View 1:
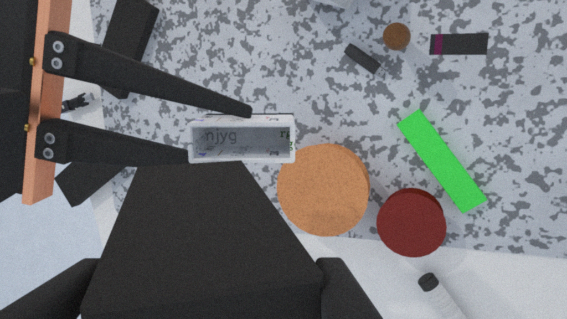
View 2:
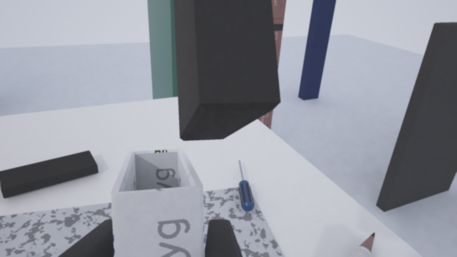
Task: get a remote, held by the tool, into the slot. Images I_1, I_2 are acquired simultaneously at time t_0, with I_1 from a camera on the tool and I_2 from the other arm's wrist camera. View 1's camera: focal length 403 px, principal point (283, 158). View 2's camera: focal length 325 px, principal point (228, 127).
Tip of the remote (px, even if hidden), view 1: (191, 177)
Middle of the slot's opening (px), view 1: (241, 143)
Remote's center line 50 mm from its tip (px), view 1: (197, 214)
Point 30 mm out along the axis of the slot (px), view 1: (233, 155)
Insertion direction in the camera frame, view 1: [0.01, -0.21, 0.98]
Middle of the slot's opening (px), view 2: (157, 164)
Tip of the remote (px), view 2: (216, 129)
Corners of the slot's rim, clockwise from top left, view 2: (134, 151), (177, 149), (192, 185), (122, 190)
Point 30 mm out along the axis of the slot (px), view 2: (152, 59)
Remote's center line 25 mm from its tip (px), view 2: (210, 27)
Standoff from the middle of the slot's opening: 12.2 mm
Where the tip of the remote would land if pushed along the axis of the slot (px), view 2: (217, 181)
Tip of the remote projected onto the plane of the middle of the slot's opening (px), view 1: (197, 171)
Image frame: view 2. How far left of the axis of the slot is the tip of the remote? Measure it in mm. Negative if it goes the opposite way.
-15.5
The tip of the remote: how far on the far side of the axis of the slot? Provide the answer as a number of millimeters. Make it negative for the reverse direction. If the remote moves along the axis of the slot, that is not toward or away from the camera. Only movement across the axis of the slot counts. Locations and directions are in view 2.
-20.4
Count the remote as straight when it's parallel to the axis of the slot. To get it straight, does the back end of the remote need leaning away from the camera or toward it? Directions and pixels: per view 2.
Toward the camera
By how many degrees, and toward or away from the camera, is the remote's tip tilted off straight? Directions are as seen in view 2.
14.9 degrees, toward the camera.
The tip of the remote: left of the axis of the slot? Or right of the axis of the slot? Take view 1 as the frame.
Left
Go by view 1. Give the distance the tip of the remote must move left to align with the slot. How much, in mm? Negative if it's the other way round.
-21.5
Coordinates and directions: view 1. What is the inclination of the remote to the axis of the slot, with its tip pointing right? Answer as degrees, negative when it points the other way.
-14.9
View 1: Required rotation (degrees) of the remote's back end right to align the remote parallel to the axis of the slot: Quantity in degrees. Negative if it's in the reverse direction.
-14.9
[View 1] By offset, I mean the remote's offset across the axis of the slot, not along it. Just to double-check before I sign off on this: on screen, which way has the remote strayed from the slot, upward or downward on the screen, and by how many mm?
Downward, 13.9 mm
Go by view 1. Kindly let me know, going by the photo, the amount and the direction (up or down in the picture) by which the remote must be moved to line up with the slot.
Up, 13.9 mm
